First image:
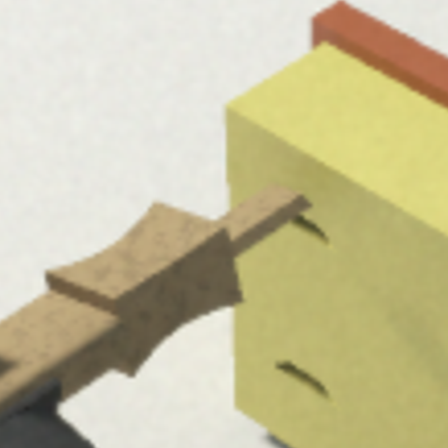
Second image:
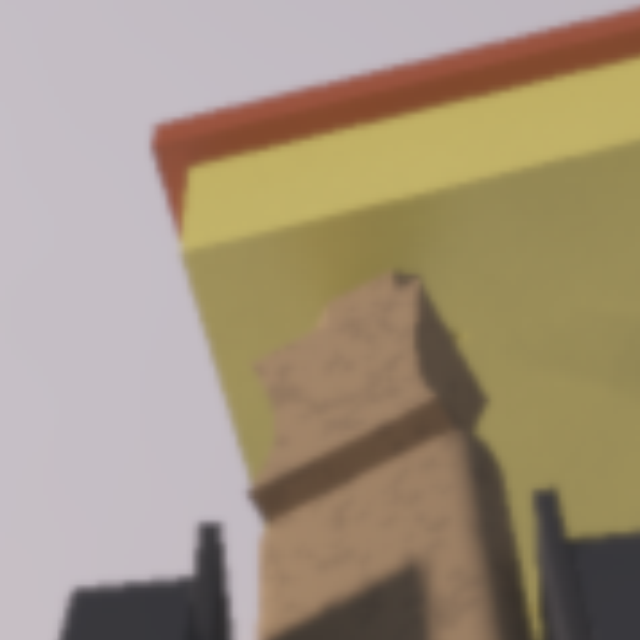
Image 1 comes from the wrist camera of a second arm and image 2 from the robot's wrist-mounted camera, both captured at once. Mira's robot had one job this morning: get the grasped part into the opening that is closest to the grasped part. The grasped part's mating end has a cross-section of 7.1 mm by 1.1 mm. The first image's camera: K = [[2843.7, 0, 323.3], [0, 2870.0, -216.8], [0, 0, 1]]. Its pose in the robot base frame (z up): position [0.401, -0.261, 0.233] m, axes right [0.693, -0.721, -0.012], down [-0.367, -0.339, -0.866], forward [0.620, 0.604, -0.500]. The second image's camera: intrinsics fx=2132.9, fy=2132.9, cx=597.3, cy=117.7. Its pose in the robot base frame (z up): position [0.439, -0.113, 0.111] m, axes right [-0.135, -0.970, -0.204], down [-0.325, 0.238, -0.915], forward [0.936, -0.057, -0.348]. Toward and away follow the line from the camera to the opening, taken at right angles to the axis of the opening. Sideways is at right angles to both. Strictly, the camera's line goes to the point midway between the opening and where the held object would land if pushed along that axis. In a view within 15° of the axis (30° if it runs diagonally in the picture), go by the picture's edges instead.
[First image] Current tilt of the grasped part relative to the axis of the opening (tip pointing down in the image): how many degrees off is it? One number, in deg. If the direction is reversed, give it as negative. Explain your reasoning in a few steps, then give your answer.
Tip at [288, 192]
30 mm back along its center line: [57, 344]
If it were straight, that would be at [57, 344]
The difference has a component of 0.0 px down in the image
At about 11.13 px/mm, that's 0.0 / 11.13 = 0.0 mm
Its back end leans asin(0.0 / 30) = 0° that way
=> 0
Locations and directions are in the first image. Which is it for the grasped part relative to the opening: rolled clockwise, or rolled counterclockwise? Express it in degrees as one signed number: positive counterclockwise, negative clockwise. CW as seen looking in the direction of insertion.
14
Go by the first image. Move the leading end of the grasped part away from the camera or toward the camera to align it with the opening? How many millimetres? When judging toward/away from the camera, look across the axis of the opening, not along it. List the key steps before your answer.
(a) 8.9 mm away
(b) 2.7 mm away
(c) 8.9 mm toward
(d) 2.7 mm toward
The first image: tip at [288, 192], opening at [301, 223]
The second image: tip at [364, 293], opening at [389, 342]
Let g be the gap along the axis, d the offset away from the first image's camera, and s the offset downward in the first image
s ≈ -3.2 mm
In the first image it looks -0.5 mm out along the axis: 0.83 g + 0.55 d = -0.5
In the second image it looks -1.2 mm across the axis (right is positive): -0.55 d + 0.84 s = -1.2
Solving: g = 1.2 mm, d = -2.7 mm
=> b
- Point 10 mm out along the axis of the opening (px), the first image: [229, 271]
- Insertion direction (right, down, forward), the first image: [0.69, -0.37, 0.62]
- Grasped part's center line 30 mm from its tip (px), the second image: [384, 552]
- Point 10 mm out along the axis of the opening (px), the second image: [396, 417]
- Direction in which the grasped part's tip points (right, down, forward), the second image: [-0.13, -0.33, 0.94]
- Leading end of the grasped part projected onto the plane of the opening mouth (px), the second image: [363, 285]
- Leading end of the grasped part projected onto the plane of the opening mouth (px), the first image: [296, 187]
